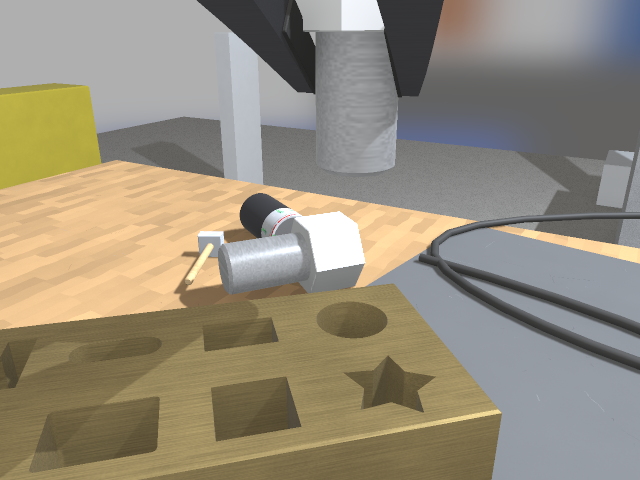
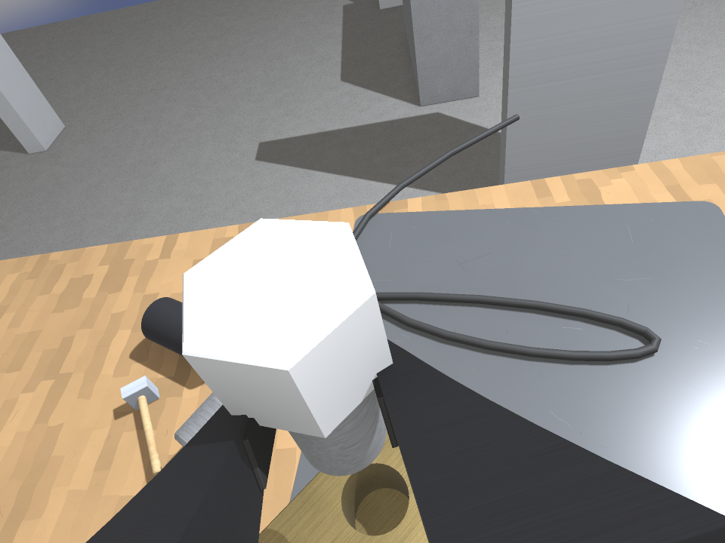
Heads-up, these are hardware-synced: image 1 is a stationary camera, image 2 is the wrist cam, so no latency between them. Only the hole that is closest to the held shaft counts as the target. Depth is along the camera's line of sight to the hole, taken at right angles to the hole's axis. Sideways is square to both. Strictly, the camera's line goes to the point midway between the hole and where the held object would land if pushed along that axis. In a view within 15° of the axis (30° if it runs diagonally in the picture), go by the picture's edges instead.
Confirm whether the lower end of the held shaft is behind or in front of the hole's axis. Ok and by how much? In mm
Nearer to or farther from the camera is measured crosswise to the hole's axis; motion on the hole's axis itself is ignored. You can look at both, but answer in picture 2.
0.0 mm
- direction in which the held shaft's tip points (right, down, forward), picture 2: [0.18, 0.67, 0.72]
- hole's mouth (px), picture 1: (351, 318)
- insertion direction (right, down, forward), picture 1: [0.00, 0.93, 0.38]
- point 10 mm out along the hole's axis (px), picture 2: (371, 490)
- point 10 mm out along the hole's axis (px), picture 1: (352, 298)
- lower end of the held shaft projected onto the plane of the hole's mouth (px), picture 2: (374, 497)
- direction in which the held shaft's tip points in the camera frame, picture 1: [0.00, 0.93, 0.38]
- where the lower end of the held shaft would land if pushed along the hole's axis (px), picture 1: (351, 318)
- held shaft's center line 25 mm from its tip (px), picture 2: (328, 400)
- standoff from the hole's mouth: 67.8 mm
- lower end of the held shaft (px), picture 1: (355, 167)
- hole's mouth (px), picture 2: (374, 497)
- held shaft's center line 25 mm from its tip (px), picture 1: (356, 102)
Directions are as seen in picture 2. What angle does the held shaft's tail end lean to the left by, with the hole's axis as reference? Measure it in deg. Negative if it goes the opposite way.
0
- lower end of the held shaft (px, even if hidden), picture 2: (344, 433)
